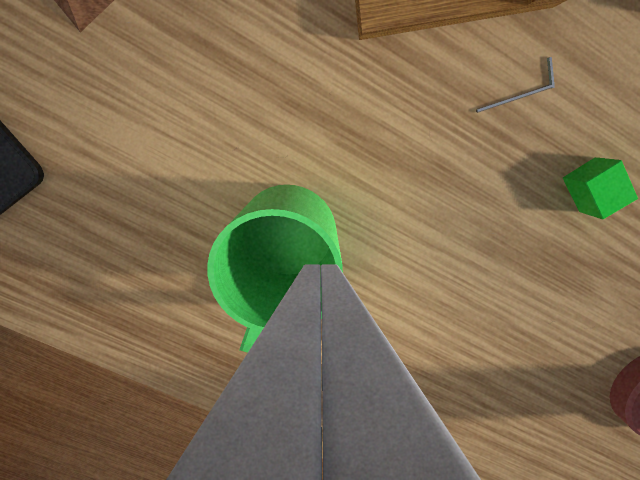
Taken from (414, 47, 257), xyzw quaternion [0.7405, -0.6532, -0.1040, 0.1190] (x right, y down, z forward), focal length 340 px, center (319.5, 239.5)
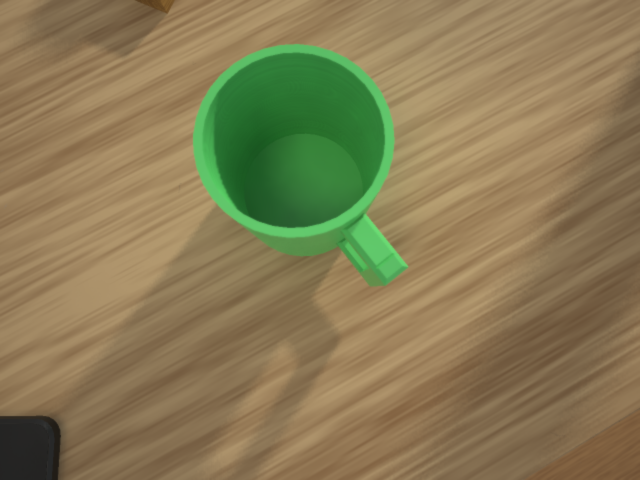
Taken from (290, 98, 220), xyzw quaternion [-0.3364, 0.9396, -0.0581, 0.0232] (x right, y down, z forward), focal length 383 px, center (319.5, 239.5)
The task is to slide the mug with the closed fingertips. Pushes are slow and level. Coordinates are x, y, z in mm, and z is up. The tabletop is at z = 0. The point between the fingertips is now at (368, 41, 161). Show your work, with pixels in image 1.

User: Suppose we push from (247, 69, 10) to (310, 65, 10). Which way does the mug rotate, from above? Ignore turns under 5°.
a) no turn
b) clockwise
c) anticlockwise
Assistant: Center of mass: (281, 255)
Path: (268, 332) to (279, 264)
Looking along the push, its line passes 1 mm left of the center of mass.
That leaves almost no lever to turn it.
Answer: a
